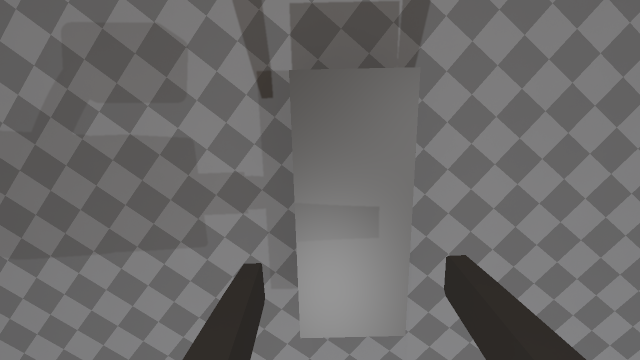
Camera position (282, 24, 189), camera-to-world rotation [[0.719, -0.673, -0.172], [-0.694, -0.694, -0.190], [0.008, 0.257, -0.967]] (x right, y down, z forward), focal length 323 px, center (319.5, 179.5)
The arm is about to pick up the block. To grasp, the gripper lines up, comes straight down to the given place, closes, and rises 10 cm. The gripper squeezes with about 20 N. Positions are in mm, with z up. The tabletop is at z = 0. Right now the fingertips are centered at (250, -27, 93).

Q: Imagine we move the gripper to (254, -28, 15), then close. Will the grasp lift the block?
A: Yes.

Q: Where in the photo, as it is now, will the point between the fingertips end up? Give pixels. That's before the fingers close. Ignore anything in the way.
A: (345, 197)

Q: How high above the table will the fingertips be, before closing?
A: 15 mm

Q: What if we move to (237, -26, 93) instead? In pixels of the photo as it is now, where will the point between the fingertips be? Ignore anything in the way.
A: (325, 298)

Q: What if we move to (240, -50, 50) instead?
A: (360, 271)

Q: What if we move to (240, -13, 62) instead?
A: (307, 230)
